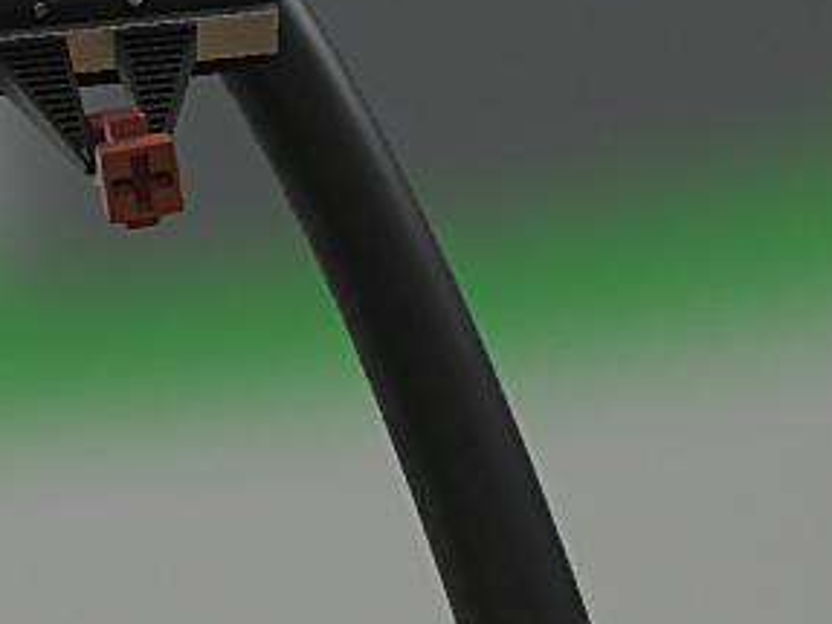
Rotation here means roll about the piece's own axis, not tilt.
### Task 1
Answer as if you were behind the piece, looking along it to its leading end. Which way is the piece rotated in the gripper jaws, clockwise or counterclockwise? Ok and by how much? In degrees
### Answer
Clockwise, 5°
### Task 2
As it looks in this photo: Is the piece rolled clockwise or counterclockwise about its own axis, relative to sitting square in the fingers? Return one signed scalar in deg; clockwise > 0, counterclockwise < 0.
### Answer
-5
